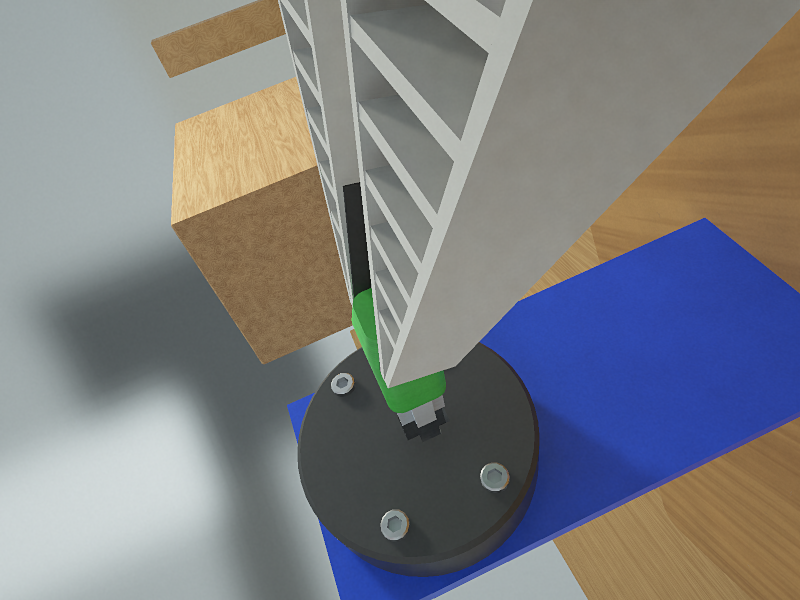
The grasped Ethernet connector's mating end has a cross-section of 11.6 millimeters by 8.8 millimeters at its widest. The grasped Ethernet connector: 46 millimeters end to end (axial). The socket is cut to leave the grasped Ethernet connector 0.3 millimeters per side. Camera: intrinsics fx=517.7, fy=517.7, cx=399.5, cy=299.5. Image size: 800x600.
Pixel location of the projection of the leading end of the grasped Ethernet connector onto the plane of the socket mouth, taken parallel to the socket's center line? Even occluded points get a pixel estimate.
(423, 419)
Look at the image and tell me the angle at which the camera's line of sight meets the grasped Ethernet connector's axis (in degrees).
23
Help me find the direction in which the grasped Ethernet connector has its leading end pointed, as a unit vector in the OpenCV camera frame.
[0.15, 0.54, 0.82]
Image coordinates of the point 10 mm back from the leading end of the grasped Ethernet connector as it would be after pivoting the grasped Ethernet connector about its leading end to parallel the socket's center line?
(411, 386)
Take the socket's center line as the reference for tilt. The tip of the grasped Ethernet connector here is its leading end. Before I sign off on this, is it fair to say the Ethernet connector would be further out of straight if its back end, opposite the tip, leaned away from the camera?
No
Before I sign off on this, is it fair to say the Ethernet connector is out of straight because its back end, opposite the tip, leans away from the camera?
No
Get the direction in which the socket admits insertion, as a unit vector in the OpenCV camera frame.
[0.19, 0.61, 0.77]
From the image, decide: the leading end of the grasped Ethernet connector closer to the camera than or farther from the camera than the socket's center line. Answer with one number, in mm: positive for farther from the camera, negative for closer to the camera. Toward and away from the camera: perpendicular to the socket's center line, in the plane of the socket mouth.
0.0
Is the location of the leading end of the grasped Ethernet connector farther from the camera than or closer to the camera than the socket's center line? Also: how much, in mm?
0.0 mm
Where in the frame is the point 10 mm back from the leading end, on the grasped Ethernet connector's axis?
(413, 389)
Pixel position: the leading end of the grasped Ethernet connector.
(418, 405)
